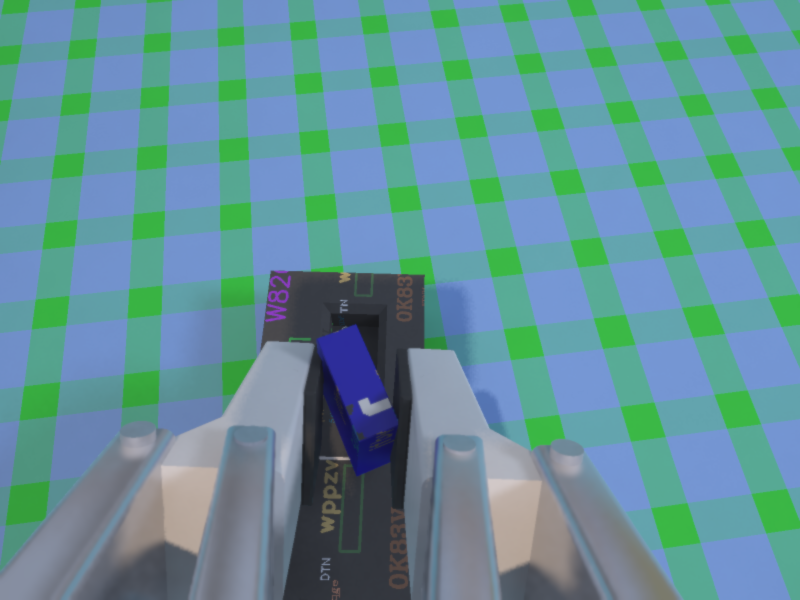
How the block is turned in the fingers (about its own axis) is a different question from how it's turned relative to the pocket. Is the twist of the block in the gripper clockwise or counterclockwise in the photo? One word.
counterclockwise

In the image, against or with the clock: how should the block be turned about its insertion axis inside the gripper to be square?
with the clock

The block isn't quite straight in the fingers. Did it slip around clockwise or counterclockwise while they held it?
It slipped around counterclockwise, 25 degrees.

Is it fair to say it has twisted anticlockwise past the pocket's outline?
Yes

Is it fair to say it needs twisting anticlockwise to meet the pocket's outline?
No

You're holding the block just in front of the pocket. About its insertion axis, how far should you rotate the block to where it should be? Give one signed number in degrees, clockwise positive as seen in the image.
+25°

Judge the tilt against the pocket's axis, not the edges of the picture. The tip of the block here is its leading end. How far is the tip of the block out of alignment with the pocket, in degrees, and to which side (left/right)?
3 degrees, left

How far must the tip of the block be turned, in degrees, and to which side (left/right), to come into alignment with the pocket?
3 degrees, right

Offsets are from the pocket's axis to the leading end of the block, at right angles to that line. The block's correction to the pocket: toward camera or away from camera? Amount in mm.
Away from camera, 19.6 mm.

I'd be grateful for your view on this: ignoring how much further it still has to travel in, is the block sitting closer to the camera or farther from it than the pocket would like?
closer

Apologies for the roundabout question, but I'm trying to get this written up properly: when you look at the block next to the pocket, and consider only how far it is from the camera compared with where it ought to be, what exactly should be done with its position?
Move it farther from the camera
